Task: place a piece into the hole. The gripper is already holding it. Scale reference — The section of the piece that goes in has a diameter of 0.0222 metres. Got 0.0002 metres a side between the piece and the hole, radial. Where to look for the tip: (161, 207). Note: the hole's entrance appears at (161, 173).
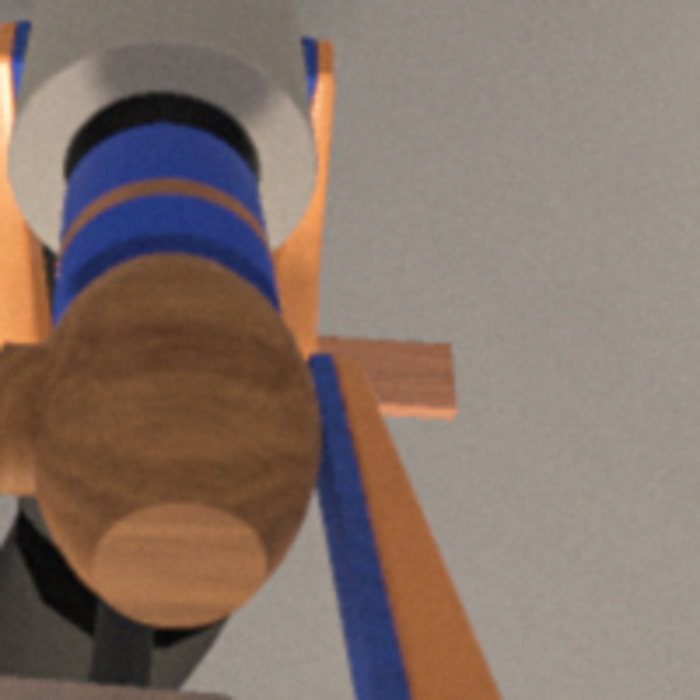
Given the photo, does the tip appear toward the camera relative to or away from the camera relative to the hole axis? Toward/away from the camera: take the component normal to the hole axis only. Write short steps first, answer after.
Tip at (161, 207), hole at (161, 173)
Gap along the axis ≈ 9.2 mm
Pushed straight in, it lands at (163, 158)
Its miss has a component of 15.0 px toward the camera
Scale that way ≈ 6.74 px/mm
Offset = 15.0 / 6.74 = 2.2 mm
Final answer: Toward

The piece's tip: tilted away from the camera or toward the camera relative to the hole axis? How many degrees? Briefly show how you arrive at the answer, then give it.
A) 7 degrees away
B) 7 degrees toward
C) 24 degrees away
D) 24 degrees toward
Tip at (161, 207)
50 mm back along its center line: (178, 557)
If it were straight, that would be at (151, 607)
The difference has a component of 46.5 px toward the camera
At about 7.82 px/mm, that's 46.5 / 7.82 = 5.9 mm
Its tail end leans asin(5.9 / 50) = 7° that way, so its tip points away from the camera
Final answer: A

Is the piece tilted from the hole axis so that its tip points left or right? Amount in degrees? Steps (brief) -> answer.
Tip at (161, 207)
50 mm back along its center line: (178, 557)
If it were straight, that would be at (151, 607)
The difference has a component of 25.4 px right
At about 12.92 px/mm, that's 25.4 / 12.92 = 2.0 mm
Its tail end leans asin(2.0 / 50) = 2° that way, so its tip points left
Final answer: Left, 2 degrees

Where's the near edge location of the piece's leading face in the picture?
(163, 124)

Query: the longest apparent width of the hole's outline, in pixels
188 px

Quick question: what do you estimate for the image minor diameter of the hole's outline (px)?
149 px

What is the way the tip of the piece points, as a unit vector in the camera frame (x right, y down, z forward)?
[-0.01, -0.47, 0.88]

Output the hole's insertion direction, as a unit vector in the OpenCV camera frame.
[0.03, -0.57, 0.82]

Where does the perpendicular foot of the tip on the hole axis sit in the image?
(160, 222)
